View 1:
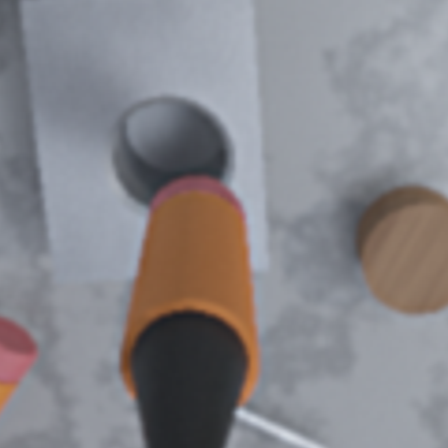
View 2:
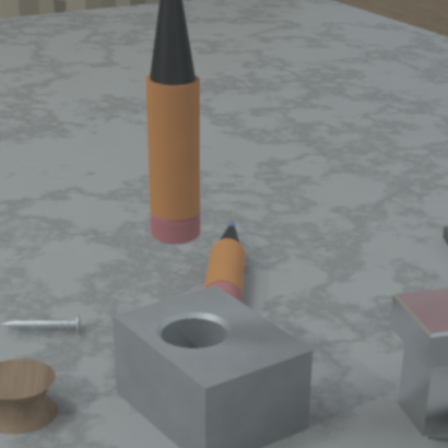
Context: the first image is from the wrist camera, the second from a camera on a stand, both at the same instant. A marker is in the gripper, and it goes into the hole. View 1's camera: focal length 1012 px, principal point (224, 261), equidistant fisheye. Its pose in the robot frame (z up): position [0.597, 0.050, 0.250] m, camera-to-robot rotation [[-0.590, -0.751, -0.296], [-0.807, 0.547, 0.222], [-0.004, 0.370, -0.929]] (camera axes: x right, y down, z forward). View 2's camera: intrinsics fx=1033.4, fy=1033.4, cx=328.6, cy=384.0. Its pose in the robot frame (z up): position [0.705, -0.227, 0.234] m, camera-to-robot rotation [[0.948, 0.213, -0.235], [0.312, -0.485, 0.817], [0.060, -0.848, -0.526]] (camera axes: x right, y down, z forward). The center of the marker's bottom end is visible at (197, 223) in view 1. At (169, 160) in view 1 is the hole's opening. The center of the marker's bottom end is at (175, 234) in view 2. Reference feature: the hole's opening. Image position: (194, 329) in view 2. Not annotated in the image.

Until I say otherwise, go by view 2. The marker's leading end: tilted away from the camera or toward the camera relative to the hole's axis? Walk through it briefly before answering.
If it were straight, the marker would be seen about 66° from end-on
It's seen about 65° from end-on
Its back end leans 66 - 65 = 1° toward the camera, so its leading end points away from the camera
So: Away

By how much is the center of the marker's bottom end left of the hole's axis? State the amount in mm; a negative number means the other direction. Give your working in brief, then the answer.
Leading end at (175, 234), hole at (194, 329)
Gap along the axis ≈ 41.8 mm
Pushed straight in, it lands at (177, 334)
Its miss has a component of 16.6 px left
Scale that way ≈ 2.59 px/mm
Offset = 16.6 / 2.59 = 6.4 mm
So: +6.4

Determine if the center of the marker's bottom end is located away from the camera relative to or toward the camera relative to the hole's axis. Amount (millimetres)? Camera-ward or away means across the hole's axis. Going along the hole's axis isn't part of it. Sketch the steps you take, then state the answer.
View 2: leading end at (175, 234), hole at (194, 329)
View 1: leading end at (197, 223), hole at (169, 160)
Let g be the gap along the axis, d the offset away from view 2's camera, and s the offset to the right in view 2
s ≈ -6.4 mm
In view 2 it looks 34.8 mm out along the axis: 0.87 g + 0.48 d = 34.8
In view 1 it looks 10.2 mm out along the axis: 0.28 g + 0.92 d - 0.27 s = 10.2
Solving: g = 42.0 mm, d = -3.6 mm
So: Toward, 3.6 mm

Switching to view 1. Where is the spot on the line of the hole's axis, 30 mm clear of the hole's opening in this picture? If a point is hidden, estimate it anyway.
(160, 203)

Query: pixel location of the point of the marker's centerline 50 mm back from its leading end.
(190, 339)

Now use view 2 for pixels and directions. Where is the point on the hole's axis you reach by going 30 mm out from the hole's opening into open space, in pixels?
(193, 259)

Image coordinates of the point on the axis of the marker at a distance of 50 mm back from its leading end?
(173, 100)

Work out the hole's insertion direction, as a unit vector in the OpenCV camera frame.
[-0.06, 0.85, 0.53]

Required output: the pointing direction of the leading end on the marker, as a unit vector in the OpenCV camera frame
[-0.06, 0.83, 0.55]

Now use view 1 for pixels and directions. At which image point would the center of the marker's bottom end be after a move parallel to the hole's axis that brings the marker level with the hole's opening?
(202, 159)
